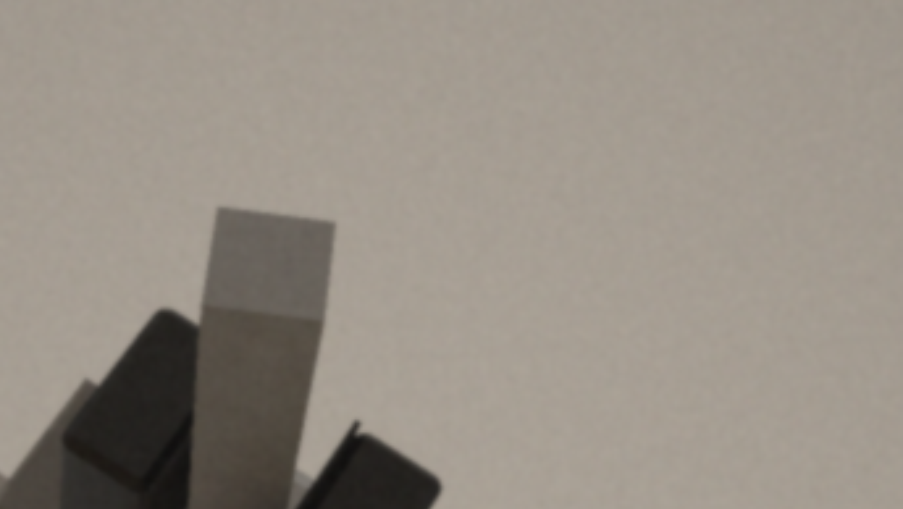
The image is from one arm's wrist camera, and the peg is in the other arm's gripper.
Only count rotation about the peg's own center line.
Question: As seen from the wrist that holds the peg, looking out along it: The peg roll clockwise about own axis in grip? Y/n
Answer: Yes
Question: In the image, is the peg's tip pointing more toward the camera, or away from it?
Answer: Toward
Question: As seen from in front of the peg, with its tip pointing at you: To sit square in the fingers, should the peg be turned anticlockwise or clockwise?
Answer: Clockwise
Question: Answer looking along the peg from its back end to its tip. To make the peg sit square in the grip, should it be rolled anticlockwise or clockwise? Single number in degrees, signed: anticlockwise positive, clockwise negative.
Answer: +25
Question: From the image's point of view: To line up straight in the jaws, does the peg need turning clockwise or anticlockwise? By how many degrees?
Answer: Clockwise, 25°
